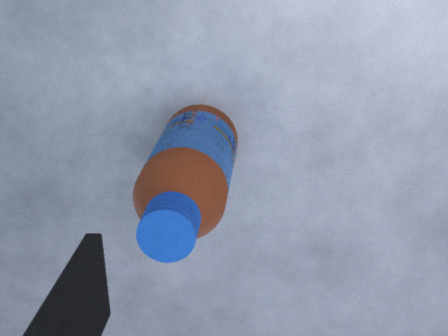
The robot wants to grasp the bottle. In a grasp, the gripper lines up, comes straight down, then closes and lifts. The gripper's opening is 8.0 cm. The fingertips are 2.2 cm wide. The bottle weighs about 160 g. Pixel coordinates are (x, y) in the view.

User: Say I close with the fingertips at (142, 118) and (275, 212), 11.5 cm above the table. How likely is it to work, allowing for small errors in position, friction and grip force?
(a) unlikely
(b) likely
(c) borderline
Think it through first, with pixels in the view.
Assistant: Way in: clear.
Between the pads: nothing. They close 0.7 cm to the side of it.
Answer: a
